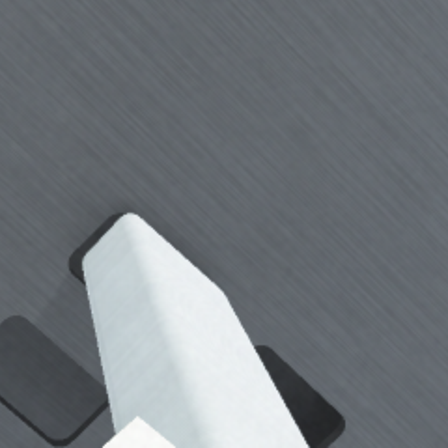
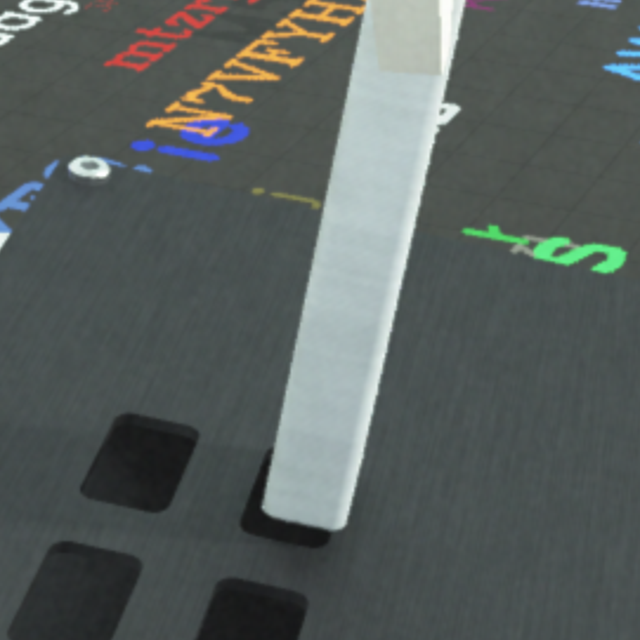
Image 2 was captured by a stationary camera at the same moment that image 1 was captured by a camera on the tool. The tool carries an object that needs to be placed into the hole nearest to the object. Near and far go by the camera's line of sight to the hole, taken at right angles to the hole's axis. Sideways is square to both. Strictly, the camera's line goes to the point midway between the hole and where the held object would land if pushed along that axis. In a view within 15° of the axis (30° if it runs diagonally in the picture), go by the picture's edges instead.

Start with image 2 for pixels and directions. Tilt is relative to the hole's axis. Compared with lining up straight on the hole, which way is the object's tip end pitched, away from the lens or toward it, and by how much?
Toward the lens, 4°

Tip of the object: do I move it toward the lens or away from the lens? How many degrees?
Away from the lens, 4°

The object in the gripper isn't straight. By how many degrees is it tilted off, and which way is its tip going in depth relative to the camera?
4°, tip toward the camera

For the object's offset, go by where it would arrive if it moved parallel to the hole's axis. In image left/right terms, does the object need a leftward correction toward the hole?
Yes

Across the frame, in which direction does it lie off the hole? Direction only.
right

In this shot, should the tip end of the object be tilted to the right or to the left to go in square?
It should be tilted to the right.

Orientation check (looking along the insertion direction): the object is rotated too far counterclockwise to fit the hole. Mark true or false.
True

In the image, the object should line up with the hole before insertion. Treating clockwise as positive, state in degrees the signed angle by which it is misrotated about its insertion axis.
-2°
